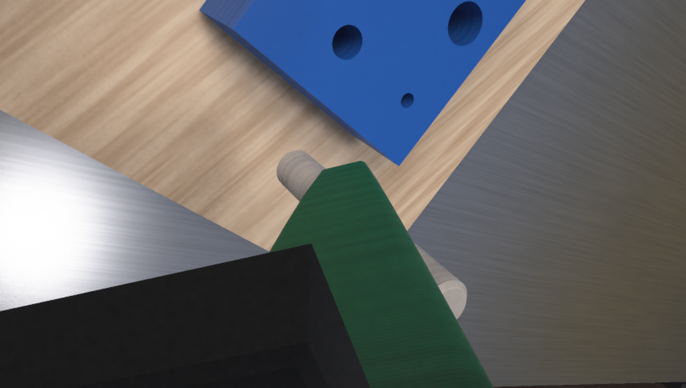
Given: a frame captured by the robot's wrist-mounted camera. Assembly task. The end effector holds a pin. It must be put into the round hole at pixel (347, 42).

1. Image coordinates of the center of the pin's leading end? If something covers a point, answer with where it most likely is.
[293, 167]
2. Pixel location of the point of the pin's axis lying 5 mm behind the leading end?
[302, 175]
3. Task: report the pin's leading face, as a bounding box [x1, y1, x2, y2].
[278, 152, 307, 181]
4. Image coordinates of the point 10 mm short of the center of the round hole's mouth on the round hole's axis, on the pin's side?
[366, 50]
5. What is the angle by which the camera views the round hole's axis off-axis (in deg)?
31°
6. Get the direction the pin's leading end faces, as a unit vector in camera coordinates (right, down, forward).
[-0.48, -0.41, 0.78]
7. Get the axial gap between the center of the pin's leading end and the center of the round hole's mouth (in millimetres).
26.1 mm
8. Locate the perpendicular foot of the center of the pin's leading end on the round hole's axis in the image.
[400, 64]
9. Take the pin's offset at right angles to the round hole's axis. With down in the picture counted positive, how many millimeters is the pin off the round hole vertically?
20.6 mm
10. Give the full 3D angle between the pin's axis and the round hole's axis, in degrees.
0°
